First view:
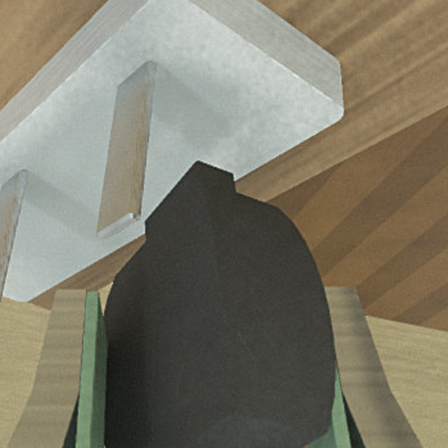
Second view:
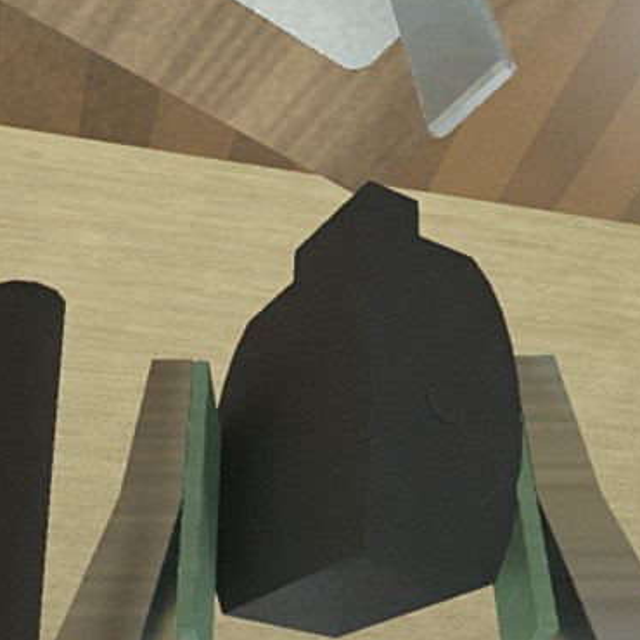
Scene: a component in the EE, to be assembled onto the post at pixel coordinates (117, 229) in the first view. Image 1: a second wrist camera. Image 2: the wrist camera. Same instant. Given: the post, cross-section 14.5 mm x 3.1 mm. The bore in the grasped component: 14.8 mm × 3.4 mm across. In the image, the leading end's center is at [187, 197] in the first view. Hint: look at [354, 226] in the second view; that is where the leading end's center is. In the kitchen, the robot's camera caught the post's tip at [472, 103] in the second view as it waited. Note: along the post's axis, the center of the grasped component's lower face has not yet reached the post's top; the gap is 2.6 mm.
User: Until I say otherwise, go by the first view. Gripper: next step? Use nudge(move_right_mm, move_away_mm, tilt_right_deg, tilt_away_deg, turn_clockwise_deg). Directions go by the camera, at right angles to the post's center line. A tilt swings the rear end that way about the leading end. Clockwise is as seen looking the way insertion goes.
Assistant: nudge(-13.5, 19.2, -7, 9, 9)
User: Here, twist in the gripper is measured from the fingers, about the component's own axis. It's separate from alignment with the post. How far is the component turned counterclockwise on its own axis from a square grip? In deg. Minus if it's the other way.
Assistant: -31
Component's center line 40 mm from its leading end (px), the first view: [209, 392]
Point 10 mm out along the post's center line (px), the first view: [111, 271]
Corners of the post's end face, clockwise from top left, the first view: [97, 238], [131, 217], [137, 220], [103, 241]
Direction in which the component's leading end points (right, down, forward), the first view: [-0.05, -0.76, 0.65]
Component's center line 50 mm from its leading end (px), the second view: [348, 591]
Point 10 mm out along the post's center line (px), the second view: [490, 154]
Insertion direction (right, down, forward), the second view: [-0.07, -0.72, 0.69]
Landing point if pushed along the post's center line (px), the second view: [351, 213]
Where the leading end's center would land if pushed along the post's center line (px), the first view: [188, 186]
